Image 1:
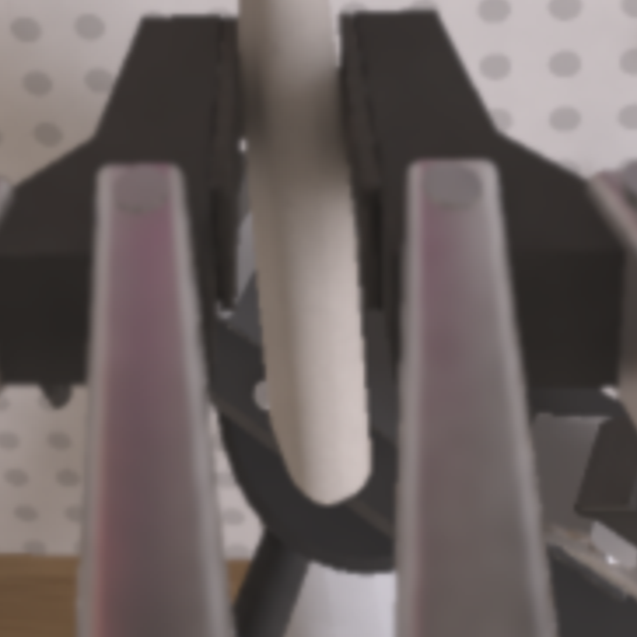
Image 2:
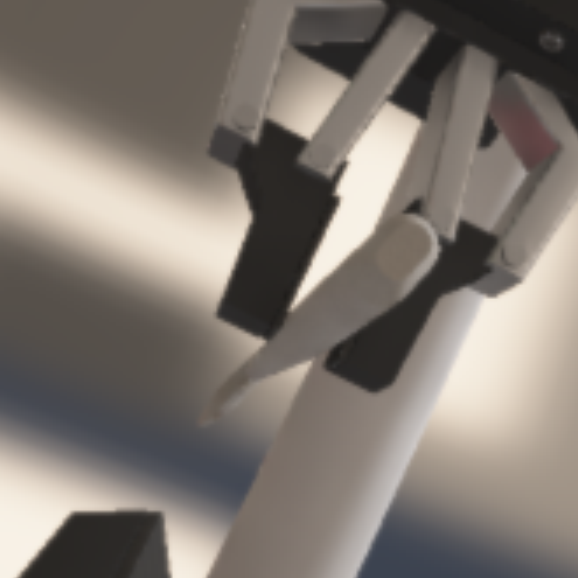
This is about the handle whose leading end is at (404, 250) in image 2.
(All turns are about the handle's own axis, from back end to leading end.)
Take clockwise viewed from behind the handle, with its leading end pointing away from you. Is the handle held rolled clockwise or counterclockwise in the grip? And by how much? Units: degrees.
counterclockwise, 18 degrees

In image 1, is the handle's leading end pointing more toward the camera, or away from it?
away

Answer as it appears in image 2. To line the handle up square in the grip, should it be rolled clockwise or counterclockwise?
counterclockwise
